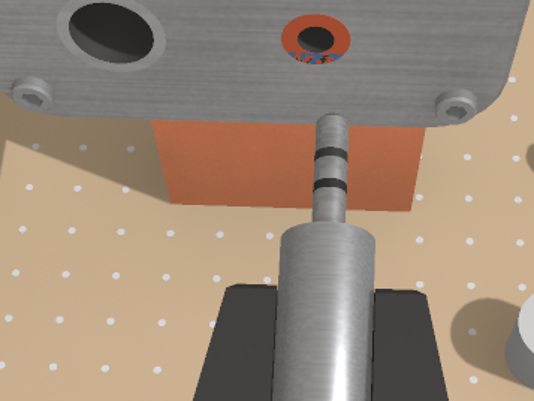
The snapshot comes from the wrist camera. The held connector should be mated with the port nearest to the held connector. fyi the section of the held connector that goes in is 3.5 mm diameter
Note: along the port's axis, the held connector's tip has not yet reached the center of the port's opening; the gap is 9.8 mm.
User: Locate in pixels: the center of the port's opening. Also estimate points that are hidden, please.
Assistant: (315, 39)
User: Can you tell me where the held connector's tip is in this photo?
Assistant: (332, 119)
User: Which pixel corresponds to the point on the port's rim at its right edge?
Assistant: (334, 40)
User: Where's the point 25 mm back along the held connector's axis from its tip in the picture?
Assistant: (323, 343)
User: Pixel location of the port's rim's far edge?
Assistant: (315, 52)
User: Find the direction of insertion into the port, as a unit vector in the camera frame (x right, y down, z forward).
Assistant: [0.05, -0.94, 0.35]
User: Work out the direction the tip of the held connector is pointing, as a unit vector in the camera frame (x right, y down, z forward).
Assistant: [0.05, -0.97, 0.22]
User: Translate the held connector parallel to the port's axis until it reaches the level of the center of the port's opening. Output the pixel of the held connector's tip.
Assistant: (335, 46)
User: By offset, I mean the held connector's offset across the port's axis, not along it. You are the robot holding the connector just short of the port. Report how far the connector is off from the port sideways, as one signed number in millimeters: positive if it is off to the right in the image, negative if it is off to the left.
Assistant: +2.2 mm
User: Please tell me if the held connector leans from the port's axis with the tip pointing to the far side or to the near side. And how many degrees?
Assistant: Near side, 7°
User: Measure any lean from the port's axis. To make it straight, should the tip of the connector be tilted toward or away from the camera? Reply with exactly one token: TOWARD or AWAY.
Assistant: AWAY
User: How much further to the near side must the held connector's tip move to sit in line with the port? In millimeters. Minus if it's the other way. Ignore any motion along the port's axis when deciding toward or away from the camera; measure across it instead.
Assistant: 0.8
